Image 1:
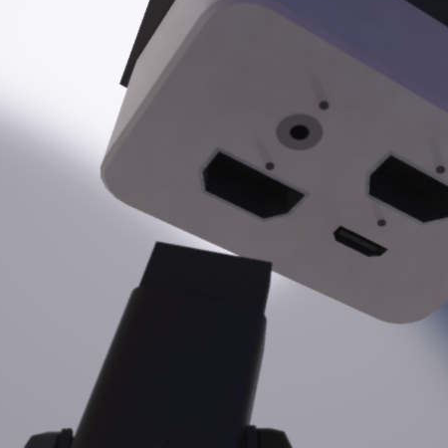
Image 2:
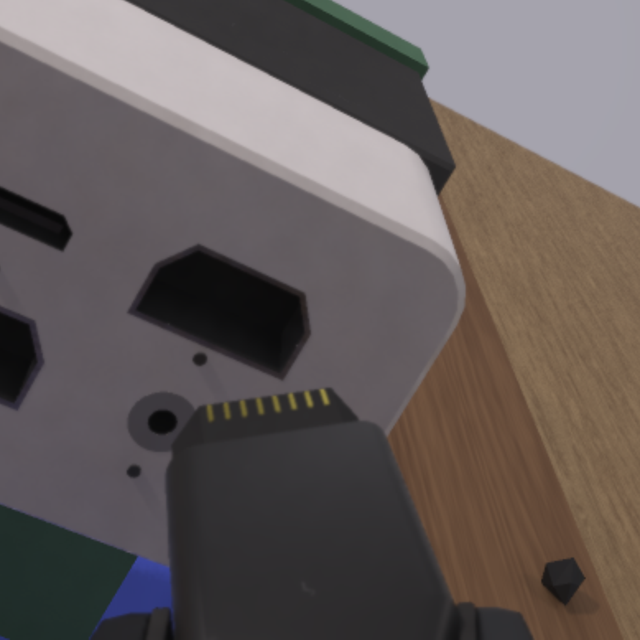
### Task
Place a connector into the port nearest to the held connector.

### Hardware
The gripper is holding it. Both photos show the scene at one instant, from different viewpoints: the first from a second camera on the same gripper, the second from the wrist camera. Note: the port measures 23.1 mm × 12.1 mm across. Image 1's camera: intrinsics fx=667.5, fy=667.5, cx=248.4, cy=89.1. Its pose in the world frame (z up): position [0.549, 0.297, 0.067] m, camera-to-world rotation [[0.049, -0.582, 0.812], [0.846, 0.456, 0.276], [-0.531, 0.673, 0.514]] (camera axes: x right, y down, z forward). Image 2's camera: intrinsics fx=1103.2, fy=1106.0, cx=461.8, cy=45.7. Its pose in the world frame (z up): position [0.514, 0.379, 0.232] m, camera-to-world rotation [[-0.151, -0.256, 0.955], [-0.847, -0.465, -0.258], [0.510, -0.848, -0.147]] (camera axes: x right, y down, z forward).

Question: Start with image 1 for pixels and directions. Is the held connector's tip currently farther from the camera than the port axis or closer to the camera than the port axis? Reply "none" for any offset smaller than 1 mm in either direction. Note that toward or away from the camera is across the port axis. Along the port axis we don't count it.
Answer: closer

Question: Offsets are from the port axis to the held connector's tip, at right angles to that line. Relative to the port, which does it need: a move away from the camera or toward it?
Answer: away

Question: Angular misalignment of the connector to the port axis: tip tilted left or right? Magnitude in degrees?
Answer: right, 8.1 deg

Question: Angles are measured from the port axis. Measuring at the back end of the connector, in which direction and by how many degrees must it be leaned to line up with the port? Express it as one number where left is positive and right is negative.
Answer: -8.1°

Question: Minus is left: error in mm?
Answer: -5.8 mm

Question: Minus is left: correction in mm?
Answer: 5.8 mm

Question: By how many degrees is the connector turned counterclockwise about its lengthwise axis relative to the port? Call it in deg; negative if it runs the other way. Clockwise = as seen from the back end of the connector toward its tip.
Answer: 29.6

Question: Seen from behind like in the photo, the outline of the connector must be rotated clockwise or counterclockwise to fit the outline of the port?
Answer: clockwise

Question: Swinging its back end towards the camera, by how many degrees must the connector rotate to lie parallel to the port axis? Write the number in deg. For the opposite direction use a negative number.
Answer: 2.1

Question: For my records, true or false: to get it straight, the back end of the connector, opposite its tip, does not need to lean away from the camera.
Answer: True
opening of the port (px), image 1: (248, 189)
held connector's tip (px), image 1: (213, 269)
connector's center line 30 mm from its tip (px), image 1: (169, 421)
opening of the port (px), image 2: (229, 308)
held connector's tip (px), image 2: (266, 437)
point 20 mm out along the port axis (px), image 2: (221, 385)
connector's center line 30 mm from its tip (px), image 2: (305, 609)
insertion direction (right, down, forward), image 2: [-0.15, -0.26, 0.95]
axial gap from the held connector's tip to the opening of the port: 0.0264 m
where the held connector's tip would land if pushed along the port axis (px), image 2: (270, 329)
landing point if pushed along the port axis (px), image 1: (224, 176)

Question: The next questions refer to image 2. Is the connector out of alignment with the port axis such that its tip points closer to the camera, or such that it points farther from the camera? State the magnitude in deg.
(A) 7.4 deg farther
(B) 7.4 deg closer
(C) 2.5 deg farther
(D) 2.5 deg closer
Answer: C

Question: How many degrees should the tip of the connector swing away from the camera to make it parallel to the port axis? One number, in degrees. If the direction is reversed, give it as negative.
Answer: -2.5
